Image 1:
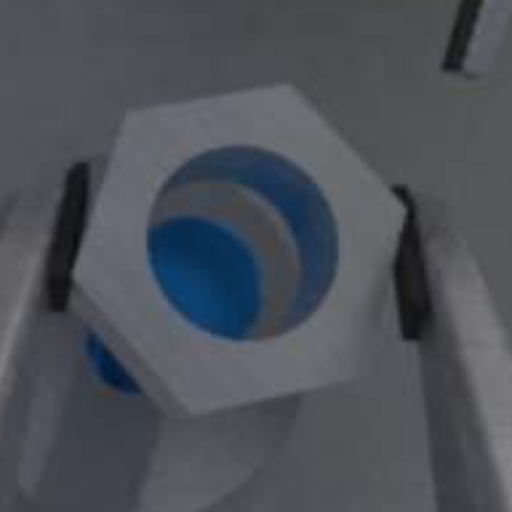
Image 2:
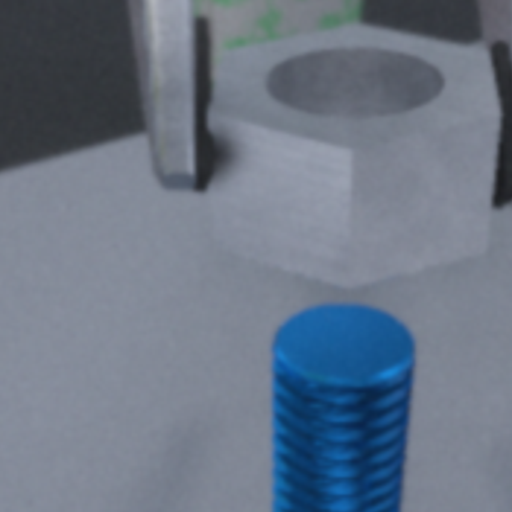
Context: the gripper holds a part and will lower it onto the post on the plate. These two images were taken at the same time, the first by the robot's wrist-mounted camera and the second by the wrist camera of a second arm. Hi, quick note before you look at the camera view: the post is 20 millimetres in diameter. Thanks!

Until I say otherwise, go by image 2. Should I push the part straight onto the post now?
Yes. It's lined up and straight, so push it straight on.
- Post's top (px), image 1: [192, 286]
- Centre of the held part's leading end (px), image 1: [215, 264]
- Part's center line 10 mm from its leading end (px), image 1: [231, 251]
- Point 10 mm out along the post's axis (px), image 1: [204, 275]
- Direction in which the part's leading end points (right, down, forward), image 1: [-0.12, 0.32, 0.94]
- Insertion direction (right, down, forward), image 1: [-0.11, 0.33, 0.94]
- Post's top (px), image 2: [344, 339]
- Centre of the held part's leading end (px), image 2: [350, 214]
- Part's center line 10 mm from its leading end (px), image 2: [352, 138]
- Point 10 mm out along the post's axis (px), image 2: [347, 274]
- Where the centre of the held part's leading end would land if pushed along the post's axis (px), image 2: [344, 338]
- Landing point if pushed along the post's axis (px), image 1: [192, 286]
